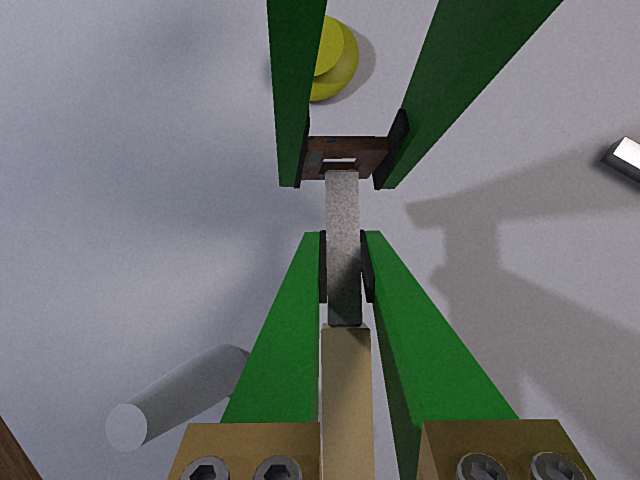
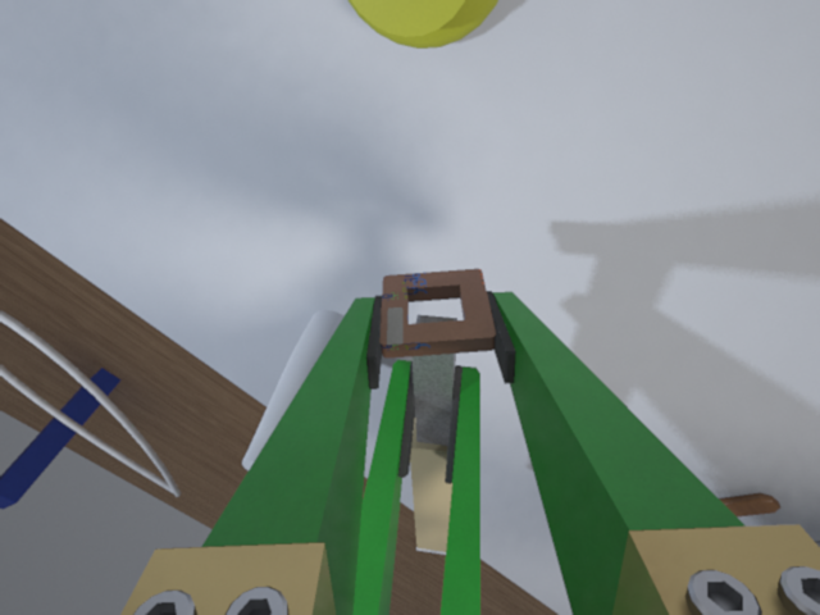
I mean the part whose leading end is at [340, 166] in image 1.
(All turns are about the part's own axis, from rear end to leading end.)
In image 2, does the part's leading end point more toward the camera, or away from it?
away
